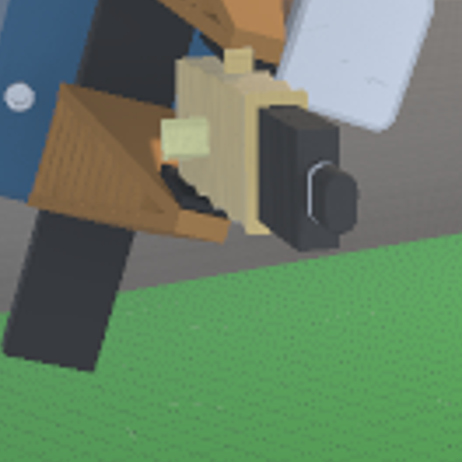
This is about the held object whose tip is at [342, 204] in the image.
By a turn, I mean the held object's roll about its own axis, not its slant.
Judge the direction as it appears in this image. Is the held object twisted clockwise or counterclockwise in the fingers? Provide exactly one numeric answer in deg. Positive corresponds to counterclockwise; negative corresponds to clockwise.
17

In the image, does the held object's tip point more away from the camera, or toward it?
toward
